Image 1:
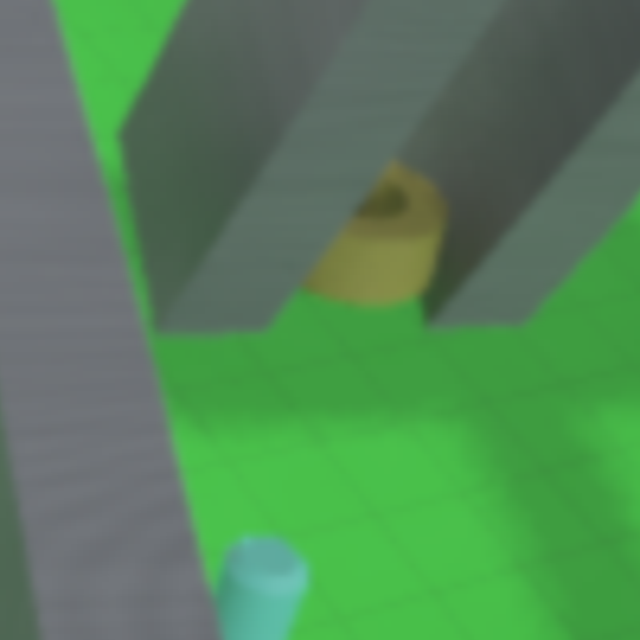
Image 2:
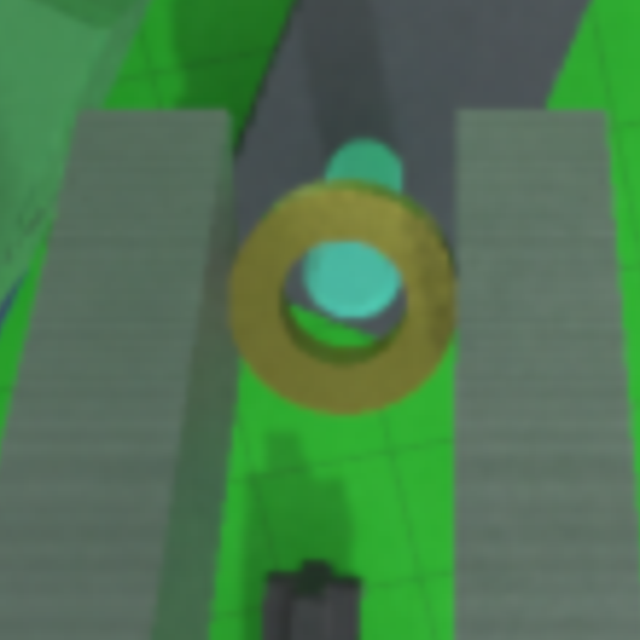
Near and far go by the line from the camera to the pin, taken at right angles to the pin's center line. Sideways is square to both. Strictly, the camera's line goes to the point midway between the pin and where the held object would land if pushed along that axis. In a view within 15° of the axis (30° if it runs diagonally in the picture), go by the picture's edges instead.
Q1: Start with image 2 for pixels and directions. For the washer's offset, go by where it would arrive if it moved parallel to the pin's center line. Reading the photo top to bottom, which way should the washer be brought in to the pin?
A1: Toward the bottom
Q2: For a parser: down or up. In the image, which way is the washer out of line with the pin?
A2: up
